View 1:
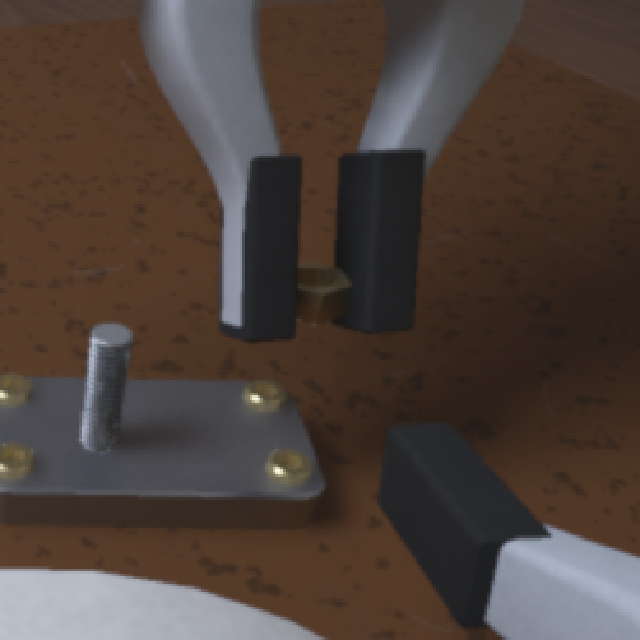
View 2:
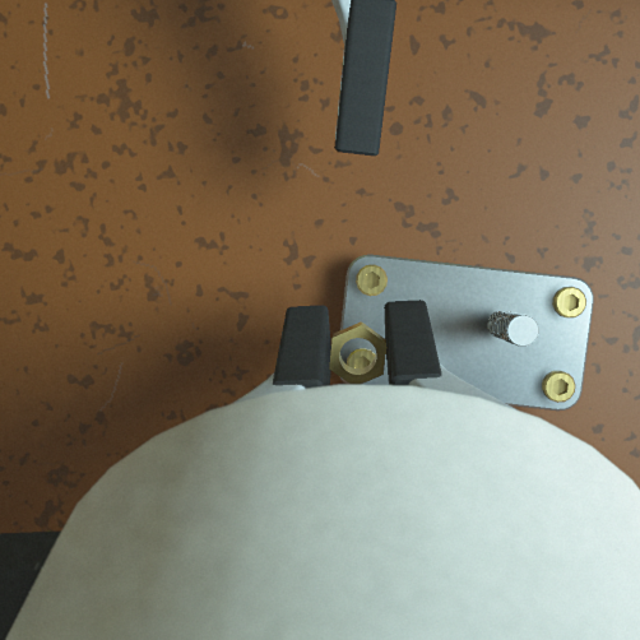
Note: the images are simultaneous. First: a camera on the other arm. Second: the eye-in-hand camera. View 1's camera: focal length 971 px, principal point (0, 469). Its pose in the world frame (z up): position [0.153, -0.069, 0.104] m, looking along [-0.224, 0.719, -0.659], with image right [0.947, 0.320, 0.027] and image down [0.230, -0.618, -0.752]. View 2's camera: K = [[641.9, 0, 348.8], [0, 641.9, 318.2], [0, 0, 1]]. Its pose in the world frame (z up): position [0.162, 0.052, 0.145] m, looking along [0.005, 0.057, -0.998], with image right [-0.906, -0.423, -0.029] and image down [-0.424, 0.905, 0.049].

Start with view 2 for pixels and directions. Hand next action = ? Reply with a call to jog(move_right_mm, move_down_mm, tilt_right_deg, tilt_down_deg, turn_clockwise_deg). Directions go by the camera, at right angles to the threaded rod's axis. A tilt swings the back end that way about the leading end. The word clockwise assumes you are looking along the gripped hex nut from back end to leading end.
jog(30.1, -3.8, -1, -5, 0)
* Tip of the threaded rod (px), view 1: (112, 333)
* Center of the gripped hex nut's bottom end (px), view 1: (306, 308)
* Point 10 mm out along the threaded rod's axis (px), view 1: (119, 271)
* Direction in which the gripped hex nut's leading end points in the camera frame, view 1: [0.00, 0.80, 0.60]
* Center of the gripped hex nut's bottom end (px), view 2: (357, 351)
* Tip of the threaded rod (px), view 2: (523, 330)
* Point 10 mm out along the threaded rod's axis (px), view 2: (537, 334)
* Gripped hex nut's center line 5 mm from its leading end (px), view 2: (358, 356)
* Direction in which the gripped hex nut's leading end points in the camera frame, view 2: [0.01, -0.13, 0.99]
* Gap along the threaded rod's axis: 0.6 mm
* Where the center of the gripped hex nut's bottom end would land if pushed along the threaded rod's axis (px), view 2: (358, 350)
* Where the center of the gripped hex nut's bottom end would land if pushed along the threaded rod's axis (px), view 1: (305, 311)
